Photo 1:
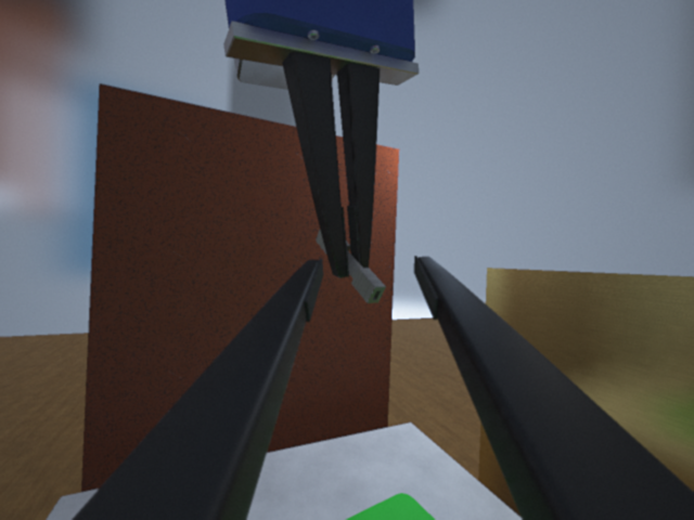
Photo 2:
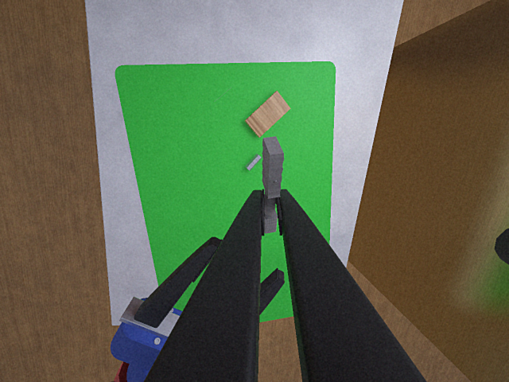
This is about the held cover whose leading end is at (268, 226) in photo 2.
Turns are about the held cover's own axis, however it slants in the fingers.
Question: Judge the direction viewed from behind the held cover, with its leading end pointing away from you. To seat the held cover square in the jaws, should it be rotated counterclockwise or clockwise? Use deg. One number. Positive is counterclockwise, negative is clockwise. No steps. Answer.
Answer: -12
